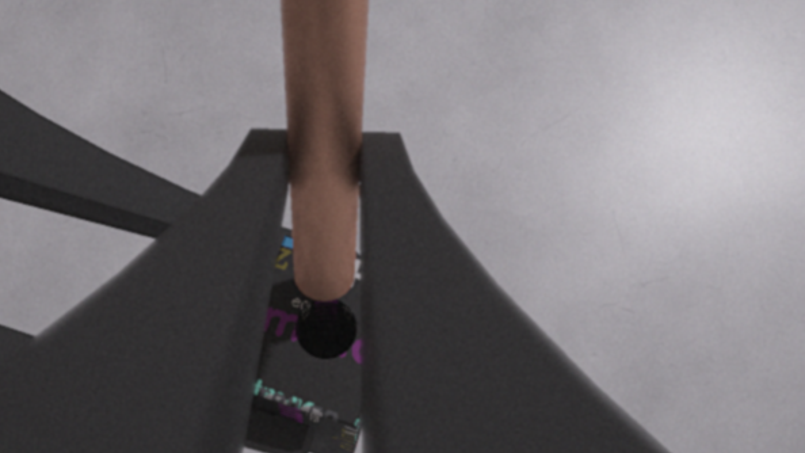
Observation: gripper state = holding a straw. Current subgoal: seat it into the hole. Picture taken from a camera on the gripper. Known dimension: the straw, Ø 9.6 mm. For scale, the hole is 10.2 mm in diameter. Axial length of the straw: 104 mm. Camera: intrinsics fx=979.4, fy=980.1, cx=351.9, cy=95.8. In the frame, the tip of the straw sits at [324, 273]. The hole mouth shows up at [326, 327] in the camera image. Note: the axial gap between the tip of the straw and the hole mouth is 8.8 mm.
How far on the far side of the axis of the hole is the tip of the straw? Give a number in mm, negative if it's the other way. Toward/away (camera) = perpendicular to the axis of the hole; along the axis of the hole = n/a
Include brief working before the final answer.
Leading end at [324, 273], hole at [326, 327]
Gap along the axis ≈ 8.8 mm
Pushed straight in, it lands at [324, 289]
Its miss has a component of 38.2 px away from the camera
Scale that way ≈ 5.99 px/mm
Offset = 38.2 / 5.99 = 6.4 mm
Final answer: 6.4
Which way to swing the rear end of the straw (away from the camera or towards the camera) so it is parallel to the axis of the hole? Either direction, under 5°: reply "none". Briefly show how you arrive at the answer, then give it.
If it were straight, the straw would be seen about 18° from end-on
It's seen about 28° from end-on
Its rear end leans 28 - 18 = 10° away from the camera, so its leading end points towards the camera
Final answer: Towards
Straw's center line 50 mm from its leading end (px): [324, 72]
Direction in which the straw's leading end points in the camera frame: [-0.02, 0.61, 0.79]
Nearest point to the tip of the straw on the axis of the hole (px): [326, 313]
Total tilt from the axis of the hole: 10°
